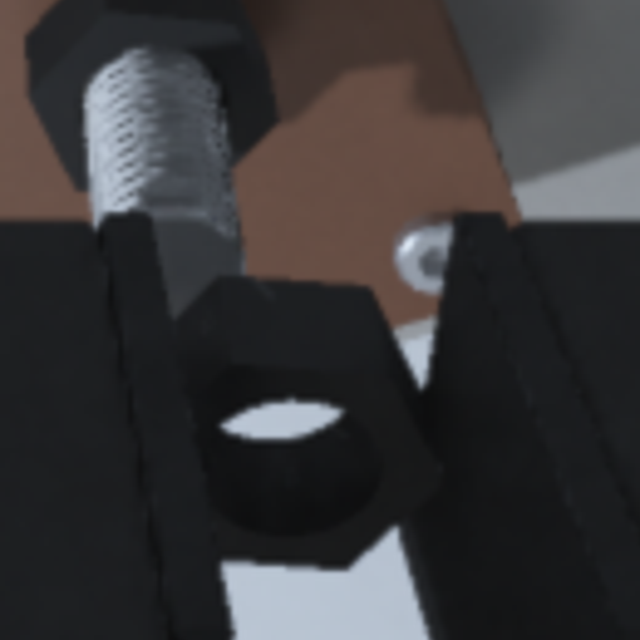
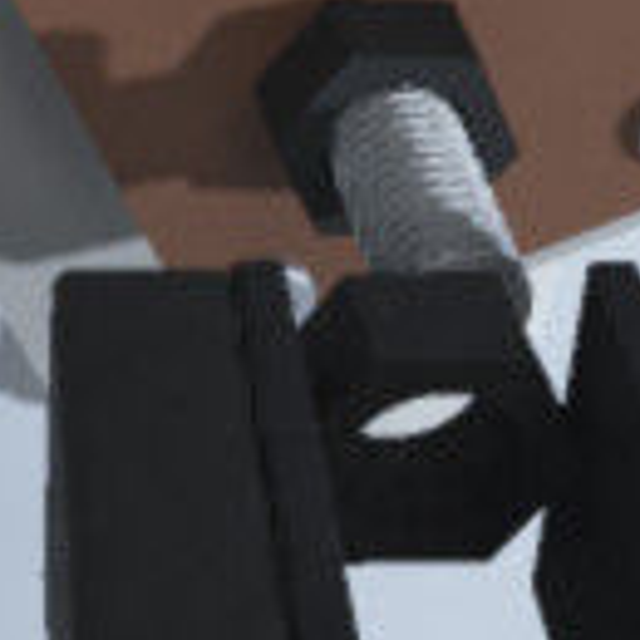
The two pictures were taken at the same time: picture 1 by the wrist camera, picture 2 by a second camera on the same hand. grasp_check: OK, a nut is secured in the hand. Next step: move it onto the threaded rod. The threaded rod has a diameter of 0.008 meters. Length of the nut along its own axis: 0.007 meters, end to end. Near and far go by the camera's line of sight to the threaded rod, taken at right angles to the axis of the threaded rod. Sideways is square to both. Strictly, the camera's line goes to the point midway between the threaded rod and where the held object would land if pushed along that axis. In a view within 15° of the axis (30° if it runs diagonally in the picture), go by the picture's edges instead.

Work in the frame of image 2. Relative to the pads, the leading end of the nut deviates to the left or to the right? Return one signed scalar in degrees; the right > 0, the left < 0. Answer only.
-4

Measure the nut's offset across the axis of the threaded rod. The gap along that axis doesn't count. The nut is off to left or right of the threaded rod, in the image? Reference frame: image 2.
Left

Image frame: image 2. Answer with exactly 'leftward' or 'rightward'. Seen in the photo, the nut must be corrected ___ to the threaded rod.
rightward

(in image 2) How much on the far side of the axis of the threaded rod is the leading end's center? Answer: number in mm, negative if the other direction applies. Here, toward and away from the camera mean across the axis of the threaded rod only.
-3.2

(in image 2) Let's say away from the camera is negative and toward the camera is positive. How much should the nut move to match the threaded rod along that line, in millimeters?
-3.2 mm
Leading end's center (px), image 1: (274, 374)
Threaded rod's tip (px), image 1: (172, 272)
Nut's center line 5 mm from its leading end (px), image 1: (286, 444)
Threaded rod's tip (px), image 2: (462, 313)
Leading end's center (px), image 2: (400, 370)
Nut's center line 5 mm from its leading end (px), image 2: (424, 439)
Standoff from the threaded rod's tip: 5.9 mm
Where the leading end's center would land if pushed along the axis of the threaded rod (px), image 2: (374, 294)
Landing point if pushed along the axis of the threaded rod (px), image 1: (261, 298)

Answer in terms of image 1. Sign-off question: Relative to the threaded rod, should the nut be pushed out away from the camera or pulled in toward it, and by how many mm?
In toward the camera, 2.4 mm

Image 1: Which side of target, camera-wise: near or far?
Far.
